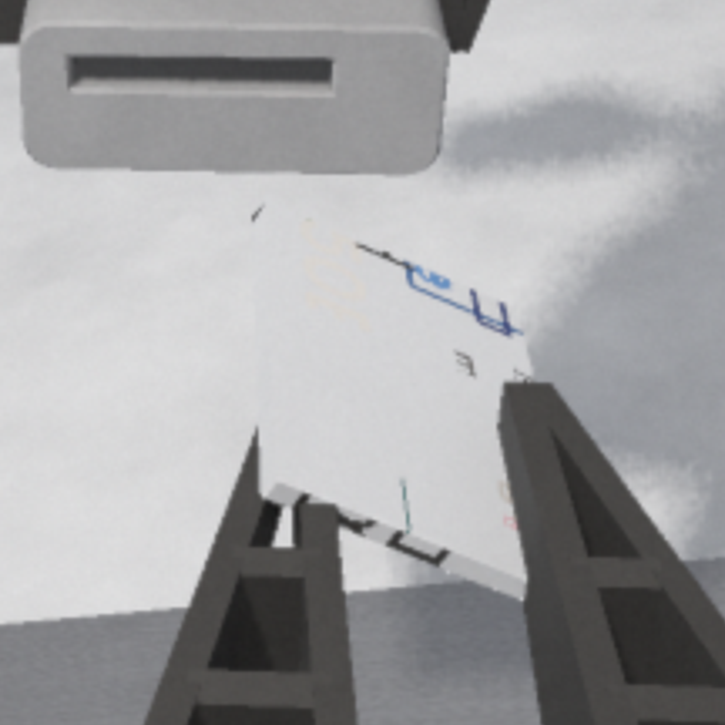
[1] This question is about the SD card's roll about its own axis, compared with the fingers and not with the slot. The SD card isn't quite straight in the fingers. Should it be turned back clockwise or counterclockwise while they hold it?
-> It should be turned back counterclockwise, 27 degrees.
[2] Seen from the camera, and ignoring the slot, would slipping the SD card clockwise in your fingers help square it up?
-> No
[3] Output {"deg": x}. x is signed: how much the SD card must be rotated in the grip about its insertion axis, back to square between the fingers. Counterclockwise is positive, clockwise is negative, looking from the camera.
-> {"deg": 27}
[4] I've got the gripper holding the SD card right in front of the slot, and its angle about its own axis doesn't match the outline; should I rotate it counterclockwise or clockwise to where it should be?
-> Rotate it 27° counterclockwise.
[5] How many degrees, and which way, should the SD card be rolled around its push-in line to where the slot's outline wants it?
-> 27° counterclockwise.
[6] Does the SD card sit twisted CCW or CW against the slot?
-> It sits twisted 27° CW.
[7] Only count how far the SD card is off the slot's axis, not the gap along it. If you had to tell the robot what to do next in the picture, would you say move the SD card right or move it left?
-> I'd say move it left.
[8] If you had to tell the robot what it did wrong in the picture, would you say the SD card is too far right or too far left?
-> I'd say it's too far right.
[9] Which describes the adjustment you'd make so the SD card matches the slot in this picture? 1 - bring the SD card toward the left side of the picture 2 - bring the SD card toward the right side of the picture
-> 1
